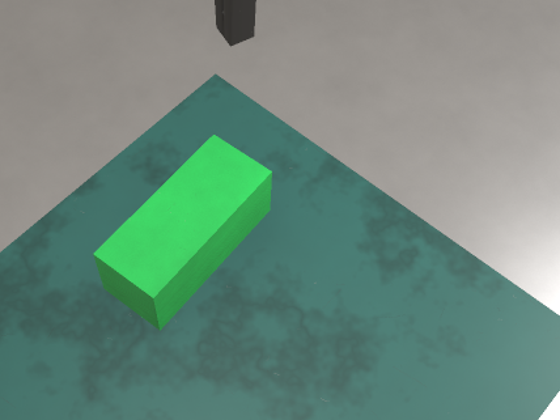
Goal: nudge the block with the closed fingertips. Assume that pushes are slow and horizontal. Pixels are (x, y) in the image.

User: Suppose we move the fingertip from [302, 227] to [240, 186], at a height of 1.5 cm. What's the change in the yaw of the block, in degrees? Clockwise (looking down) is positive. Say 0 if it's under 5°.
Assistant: -27
